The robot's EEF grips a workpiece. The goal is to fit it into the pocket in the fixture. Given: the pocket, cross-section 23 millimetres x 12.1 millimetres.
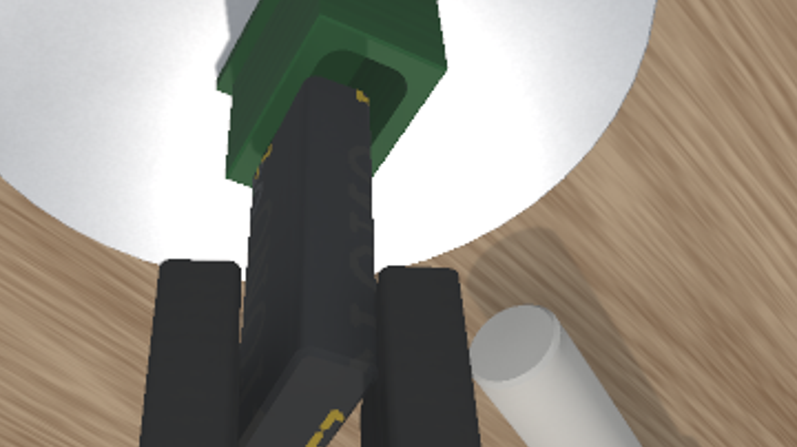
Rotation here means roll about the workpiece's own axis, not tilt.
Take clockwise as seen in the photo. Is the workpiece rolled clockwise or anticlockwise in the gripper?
Clockwise

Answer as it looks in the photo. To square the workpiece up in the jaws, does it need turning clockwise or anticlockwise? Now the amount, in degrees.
Anticlockwise, 21 degrees

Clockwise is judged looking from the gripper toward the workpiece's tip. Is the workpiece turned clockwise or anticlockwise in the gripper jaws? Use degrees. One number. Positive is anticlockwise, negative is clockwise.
-21
